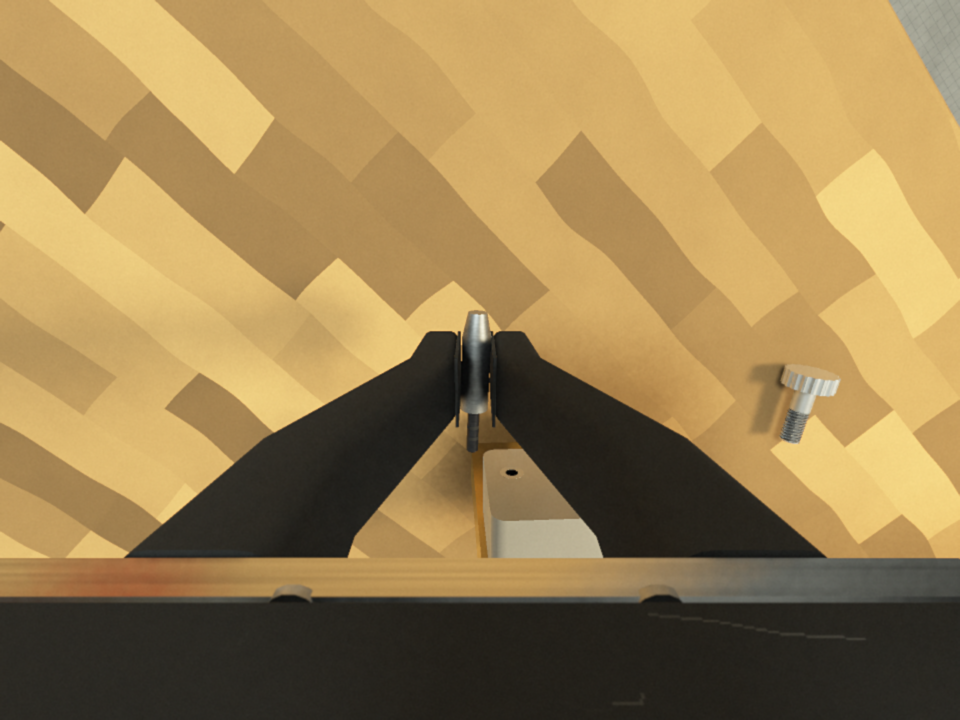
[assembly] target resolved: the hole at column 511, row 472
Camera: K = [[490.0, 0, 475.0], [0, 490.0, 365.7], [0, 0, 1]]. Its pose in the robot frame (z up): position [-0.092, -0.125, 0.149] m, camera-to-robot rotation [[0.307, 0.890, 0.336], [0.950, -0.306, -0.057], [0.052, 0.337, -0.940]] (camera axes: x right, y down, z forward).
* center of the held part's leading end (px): [472, 450]
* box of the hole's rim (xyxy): [505, 469, 518, 476]
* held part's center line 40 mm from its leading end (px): [477, 320]
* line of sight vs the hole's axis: 58 degrees
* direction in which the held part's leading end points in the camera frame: [-0.04, 0.94, 0.33]
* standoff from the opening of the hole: 9.1 mm
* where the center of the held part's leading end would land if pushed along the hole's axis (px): [472, 477]
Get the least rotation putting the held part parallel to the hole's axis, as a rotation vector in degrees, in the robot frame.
[0, 0, 2]
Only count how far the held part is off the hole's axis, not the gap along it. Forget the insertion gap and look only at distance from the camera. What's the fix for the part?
Move it away from the camera.
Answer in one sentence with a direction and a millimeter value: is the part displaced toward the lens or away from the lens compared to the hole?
It is displaced 3.0 mm toward the lens.
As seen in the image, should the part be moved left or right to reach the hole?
Right
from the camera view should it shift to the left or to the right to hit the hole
to the right
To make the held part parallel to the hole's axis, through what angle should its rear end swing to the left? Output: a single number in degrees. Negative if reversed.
+2
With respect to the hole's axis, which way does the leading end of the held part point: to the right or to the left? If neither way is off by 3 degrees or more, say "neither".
neither
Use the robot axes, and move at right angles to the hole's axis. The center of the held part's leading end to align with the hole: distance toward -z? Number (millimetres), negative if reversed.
+1.9
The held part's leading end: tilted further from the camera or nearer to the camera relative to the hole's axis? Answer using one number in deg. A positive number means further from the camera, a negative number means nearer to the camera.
0
